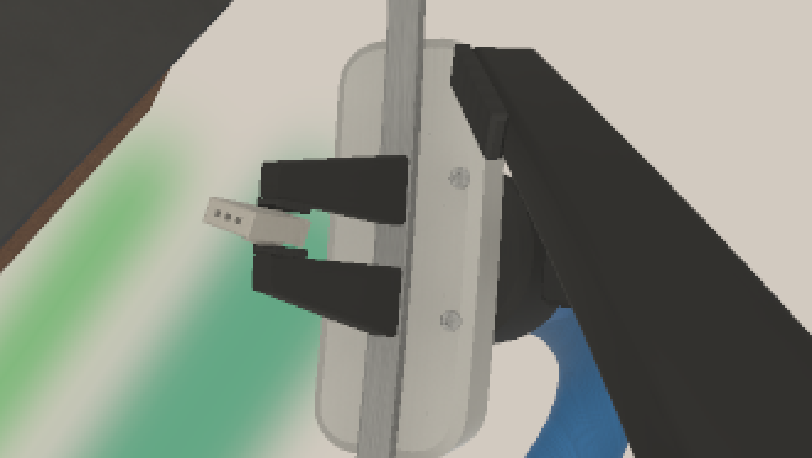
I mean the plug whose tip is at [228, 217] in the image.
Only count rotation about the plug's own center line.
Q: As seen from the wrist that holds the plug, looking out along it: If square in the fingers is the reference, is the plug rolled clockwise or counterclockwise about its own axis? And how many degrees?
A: 15 degrees counterclockwise

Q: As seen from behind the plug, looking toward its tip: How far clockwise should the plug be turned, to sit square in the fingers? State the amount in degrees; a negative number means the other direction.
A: +15

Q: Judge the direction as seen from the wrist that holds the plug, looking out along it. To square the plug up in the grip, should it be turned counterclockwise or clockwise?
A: Clockwise

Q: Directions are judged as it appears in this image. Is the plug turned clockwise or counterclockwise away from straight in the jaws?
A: Clockwise
